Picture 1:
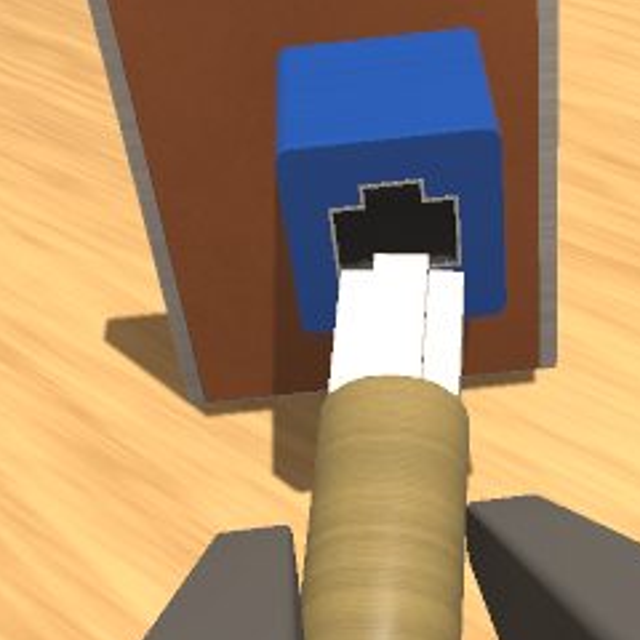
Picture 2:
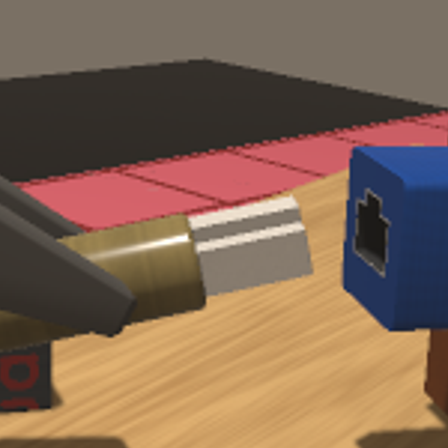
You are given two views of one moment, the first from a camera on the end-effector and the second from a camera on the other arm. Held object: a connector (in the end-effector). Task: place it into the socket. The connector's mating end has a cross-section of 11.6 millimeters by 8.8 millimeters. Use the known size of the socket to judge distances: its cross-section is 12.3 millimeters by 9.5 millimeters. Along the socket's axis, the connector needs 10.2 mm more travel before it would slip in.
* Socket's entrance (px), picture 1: (396, 237)
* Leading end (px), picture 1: (404, 293)
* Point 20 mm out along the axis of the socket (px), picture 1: (409, 355)
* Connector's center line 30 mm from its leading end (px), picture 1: (384, 558)
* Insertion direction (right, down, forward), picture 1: [-0.06, -0.72, 0.69]
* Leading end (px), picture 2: (302, 238)
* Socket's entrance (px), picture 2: (371, 236)
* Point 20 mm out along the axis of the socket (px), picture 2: (233, 240)
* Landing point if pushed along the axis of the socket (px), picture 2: (371, 236)
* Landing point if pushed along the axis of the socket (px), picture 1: (397, 236)
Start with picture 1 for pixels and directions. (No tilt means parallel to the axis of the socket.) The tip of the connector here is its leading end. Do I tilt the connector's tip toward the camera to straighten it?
No.
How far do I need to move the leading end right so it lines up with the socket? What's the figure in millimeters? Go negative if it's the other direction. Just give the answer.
-0.2
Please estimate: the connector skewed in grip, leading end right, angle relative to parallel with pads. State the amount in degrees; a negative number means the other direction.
11
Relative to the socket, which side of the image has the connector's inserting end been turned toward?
Right
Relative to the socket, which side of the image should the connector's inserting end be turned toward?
Left
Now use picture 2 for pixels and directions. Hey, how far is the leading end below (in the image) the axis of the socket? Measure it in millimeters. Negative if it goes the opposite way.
-0.1
